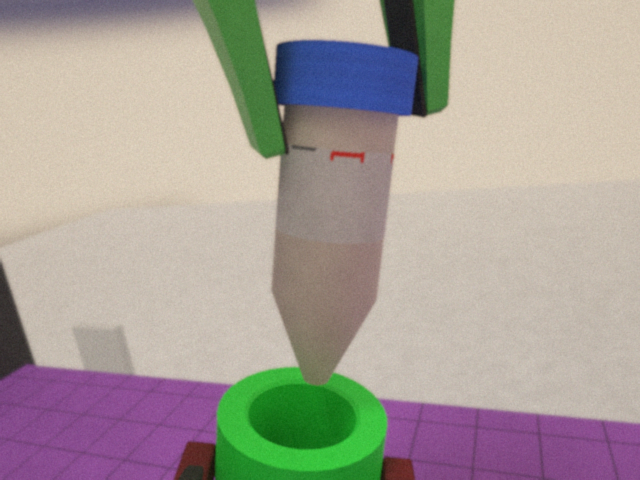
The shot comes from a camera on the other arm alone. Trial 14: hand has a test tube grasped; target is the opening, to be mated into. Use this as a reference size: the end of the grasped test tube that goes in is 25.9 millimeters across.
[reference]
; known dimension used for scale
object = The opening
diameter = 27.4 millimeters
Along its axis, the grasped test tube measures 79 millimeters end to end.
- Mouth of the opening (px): (302, 410)
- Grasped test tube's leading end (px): (315, 378)
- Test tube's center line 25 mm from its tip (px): (324, 285)
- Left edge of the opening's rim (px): (249, 405)
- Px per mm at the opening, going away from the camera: 2.4
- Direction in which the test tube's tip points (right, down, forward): [-0.09, 0.97, 0.22]
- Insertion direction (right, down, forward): [-0.08, 0.96, 0.27]
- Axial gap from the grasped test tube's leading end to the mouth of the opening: 0.75 cm
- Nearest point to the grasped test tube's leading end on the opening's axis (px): (305, 384)
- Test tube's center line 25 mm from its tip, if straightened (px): (324, 287)
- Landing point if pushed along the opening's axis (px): (313, 404)
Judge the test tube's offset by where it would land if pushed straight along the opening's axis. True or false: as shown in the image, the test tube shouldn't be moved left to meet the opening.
False
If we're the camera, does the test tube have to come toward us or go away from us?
toward us
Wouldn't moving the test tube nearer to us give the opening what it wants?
Yes
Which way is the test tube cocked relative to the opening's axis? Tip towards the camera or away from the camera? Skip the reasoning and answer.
Towards
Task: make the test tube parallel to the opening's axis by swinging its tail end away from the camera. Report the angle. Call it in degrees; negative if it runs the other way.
-3
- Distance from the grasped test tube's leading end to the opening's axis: 0.39 cm
